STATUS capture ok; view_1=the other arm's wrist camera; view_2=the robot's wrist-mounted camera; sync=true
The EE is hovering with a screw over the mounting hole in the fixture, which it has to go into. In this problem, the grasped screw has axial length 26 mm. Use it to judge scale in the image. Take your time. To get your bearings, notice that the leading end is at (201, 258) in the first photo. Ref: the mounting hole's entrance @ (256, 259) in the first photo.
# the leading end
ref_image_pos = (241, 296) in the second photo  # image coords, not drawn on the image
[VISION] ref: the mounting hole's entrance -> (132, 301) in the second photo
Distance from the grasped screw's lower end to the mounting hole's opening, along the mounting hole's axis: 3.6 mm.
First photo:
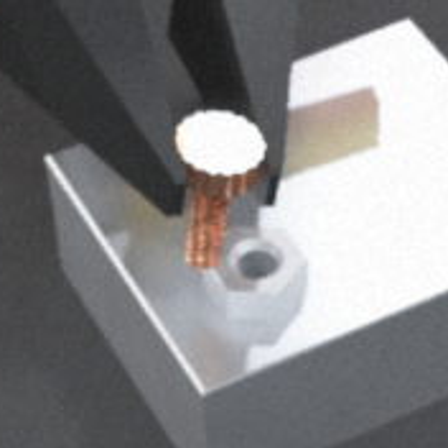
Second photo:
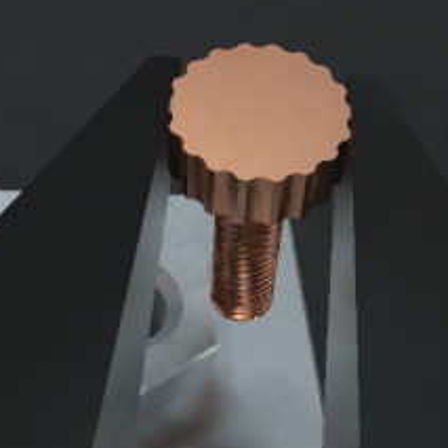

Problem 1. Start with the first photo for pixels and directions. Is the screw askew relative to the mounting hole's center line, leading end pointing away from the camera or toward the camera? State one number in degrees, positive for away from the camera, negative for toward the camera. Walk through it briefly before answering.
Leading end at (201, 258)
20 mm back along its center line: (215, 169)
If it were straight, that would be at (196, 170)
The difference has a component of 1.5 px away from the camera
At about 4.35 px/mm, that's 1.5 / 4.35 = 0.3 mm
Its top leans asin(0.3 / 20) = 1° that way, so its leading end points toward the camera
Final answer: -1
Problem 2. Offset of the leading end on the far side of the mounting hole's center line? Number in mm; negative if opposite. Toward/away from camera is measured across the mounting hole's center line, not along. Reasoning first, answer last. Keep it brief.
The first photo: leading end at (201, 258), mounting hole at (256, 259)
The second photo: leading end at (241, 296), mounting hole at (132, 301)
Let g be the gap along the axis, d the offset away from the first photo's camera, and s the offset to the right in the first photo
s ≈ -9.4 mm
In the first photo it looks 0.3 mm out along the axis: 0.7 g + 0.72 d + 0.02 s = 0.3
In the second photo it looks 3.0 mm out along the axis: 0.52 g - 0.84 d + 0.15 s = 3.0
Solving: g = 3.7 mm, d = -2.9 mm
Final answer: -2.9
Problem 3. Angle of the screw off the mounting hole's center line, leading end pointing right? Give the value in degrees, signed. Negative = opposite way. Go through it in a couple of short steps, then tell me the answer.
Leading end at (201, 258)
20 mm back along its center line: (215, 169)
If it were straight, that would be at (196, 170)
The difference has a component of 19.1 px right
At about 6.15 px/mm, that's 19.1 / 6.15 = 3.1 mm
Its top leans asin(3.1 / 20) = 9° that way, so its leading end points left
Final answer: -9
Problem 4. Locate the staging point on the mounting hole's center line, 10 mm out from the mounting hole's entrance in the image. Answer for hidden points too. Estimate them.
(255, 217)
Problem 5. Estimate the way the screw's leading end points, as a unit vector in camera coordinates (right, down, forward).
[-0.12, 0.56, 0.82]
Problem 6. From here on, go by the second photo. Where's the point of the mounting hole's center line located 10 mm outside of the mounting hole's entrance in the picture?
(147, 242)
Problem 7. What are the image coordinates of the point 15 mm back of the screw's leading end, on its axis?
(251, 195)
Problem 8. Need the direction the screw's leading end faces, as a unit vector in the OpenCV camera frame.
[-0.03, 0.72, 0.69]
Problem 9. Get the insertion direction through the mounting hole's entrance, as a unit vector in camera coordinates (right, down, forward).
[-0.18, 0.68, 0.71]
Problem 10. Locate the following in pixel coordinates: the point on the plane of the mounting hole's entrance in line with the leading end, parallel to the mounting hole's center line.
(233, 315)
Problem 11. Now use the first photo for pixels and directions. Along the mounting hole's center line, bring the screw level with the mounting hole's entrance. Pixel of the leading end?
(202, 273)
